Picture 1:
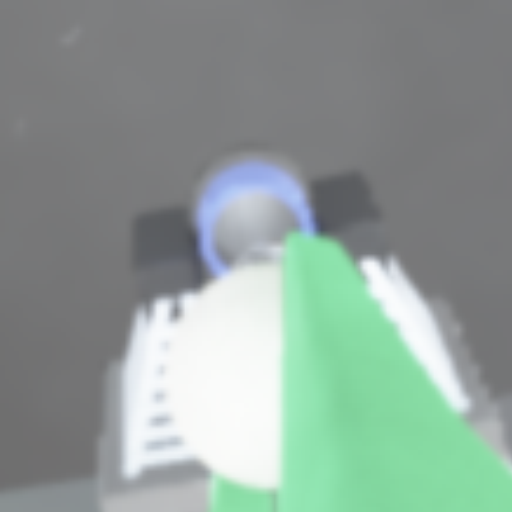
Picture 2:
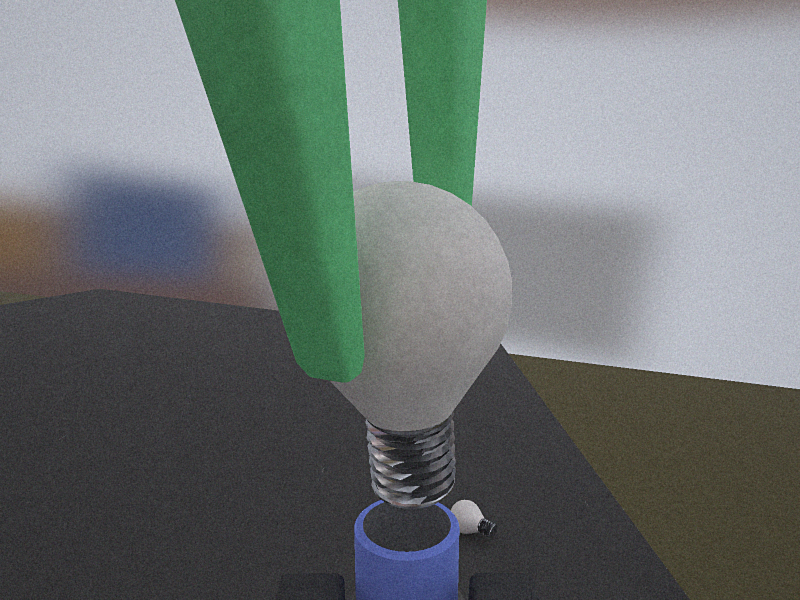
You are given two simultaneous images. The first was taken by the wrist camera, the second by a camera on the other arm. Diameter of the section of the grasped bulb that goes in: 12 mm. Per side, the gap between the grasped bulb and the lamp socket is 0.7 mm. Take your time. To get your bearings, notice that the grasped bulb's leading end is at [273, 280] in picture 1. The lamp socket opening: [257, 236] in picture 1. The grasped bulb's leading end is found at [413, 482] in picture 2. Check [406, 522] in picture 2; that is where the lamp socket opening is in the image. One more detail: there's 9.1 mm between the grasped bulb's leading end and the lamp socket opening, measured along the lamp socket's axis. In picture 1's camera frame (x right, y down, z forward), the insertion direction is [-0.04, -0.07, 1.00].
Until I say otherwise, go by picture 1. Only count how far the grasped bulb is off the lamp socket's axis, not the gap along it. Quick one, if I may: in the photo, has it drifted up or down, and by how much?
Down, 3.9 mm
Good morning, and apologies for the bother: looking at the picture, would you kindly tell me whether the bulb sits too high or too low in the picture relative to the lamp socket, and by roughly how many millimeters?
Too low, by 3.9 mm
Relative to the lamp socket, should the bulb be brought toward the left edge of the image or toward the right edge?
It should be brought toward the left edge.
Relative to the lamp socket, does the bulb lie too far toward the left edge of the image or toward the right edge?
It lies too far toward the right edge.
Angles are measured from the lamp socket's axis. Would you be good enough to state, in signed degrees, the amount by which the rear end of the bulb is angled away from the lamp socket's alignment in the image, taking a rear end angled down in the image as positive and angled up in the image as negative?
+8°
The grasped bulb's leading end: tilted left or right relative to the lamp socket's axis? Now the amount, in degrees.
2° right
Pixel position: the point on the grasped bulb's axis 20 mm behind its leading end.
[277, 346]
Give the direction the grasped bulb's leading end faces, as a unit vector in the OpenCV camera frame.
[0.00, -0.21, 0.98]
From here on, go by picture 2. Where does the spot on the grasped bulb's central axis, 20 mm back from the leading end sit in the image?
[404, 350]
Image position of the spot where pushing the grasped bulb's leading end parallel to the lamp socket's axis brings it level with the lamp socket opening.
[413, 540]
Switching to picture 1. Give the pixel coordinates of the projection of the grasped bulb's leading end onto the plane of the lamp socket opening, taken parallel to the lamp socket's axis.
[269, 263]
